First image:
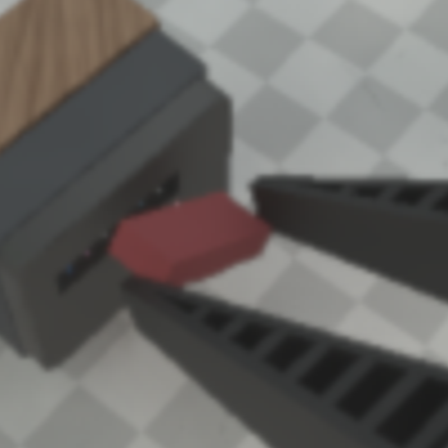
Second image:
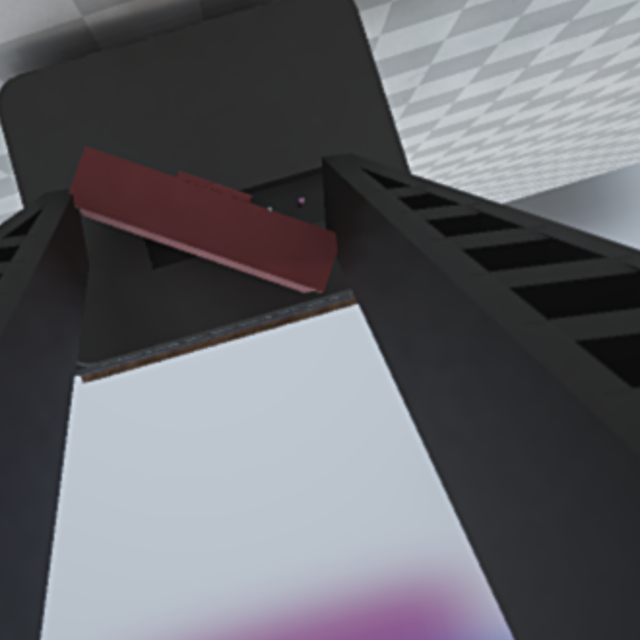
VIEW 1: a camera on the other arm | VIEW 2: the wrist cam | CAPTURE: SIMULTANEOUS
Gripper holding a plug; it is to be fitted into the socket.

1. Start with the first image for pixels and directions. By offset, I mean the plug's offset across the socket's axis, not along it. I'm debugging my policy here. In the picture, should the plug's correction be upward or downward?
Downward

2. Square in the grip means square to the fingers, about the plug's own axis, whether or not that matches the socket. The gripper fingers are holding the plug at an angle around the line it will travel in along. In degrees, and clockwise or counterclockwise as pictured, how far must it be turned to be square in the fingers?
26 degrees, counterclockwise

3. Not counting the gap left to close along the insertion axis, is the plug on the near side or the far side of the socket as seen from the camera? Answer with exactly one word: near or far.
far

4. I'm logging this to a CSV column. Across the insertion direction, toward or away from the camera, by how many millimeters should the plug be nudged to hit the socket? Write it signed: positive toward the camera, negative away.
2

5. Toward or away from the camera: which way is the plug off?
Away from the camera

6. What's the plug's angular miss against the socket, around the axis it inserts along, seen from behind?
35 degrees clockwise

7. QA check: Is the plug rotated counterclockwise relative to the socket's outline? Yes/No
No

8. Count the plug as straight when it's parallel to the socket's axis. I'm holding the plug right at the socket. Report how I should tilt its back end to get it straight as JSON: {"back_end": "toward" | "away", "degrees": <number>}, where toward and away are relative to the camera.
{"back_end": "away", "degrees": 3}

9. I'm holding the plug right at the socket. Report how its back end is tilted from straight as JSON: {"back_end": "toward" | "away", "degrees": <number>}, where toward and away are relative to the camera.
{"back_end": "toward", "degrees": 3}
